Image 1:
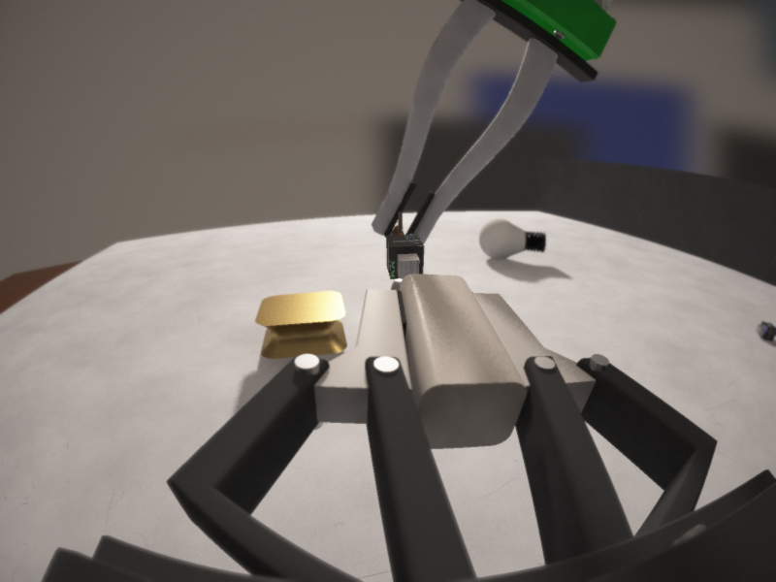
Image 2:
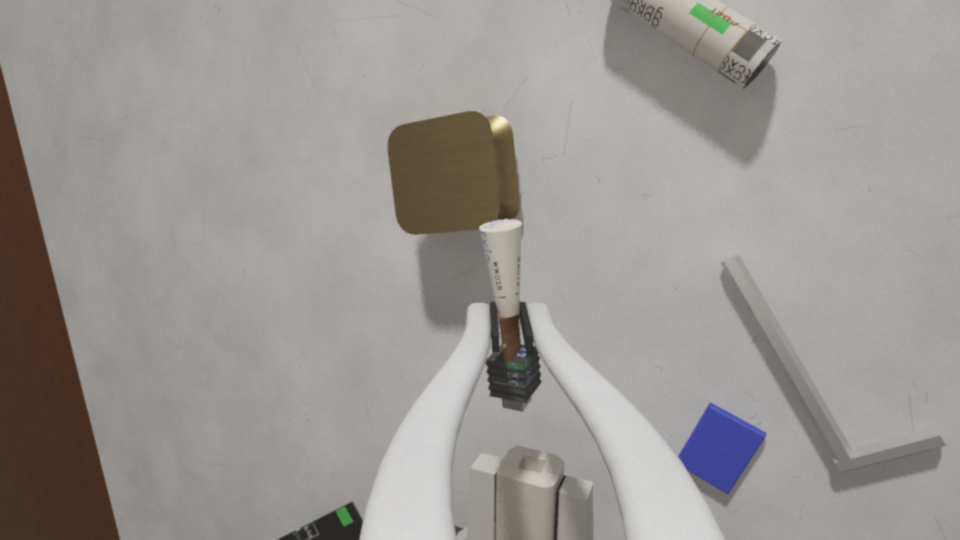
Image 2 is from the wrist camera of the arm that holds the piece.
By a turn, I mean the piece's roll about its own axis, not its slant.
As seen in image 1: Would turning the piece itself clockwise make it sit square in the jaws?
yes

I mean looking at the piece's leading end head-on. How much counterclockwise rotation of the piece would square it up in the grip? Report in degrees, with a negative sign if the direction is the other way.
-28

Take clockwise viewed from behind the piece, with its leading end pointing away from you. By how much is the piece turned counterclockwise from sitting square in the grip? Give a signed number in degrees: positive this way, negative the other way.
-28
